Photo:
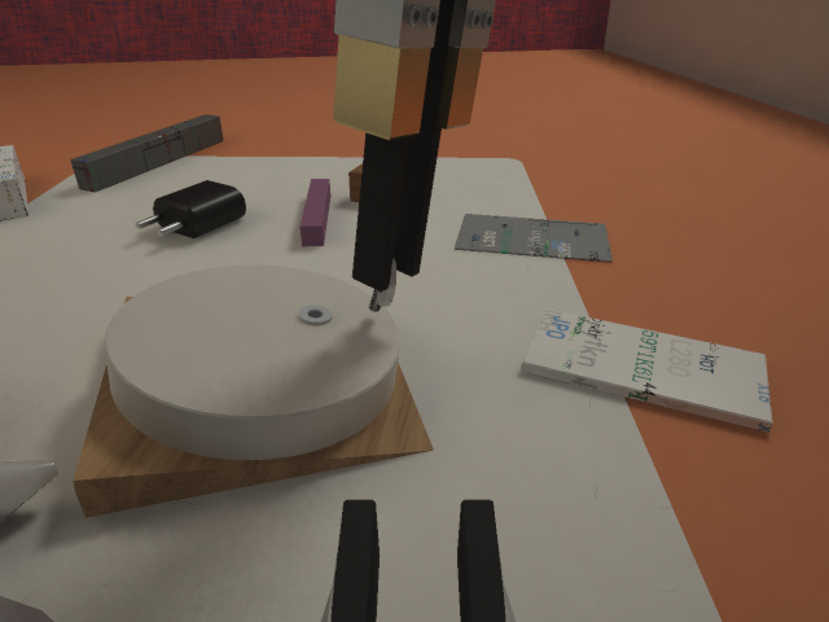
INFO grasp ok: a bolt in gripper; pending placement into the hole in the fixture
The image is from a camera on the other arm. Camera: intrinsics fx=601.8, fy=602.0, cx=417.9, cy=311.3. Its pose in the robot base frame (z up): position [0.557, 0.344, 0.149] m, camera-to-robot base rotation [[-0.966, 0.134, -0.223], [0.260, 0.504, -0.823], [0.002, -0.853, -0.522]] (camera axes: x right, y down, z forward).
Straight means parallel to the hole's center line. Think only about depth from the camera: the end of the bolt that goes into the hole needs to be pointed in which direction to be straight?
Toward the camera
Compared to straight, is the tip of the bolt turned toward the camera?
No
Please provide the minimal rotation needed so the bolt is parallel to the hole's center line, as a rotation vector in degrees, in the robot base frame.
[26, 1, 4]
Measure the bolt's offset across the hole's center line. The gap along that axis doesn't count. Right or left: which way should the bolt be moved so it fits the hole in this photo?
left
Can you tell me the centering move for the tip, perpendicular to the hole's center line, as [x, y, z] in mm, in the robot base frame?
[23.2, -1.2, 3.3]
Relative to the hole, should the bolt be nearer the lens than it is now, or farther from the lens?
Nearer
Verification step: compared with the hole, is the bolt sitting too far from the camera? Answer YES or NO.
YES
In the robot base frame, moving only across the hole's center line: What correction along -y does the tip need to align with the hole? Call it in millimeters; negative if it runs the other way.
1
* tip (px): (374, 307)
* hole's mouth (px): (315, 313)
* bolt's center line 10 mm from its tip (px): (379, 293)
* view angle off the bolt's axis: 36°
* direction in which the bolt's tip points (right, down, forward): [-0.26, 0.54, 0.80]
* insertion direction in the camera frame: [-0.14, 0.86, 0.49]
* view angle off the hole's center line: 60°
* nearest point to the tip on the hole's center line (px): (315, 306)
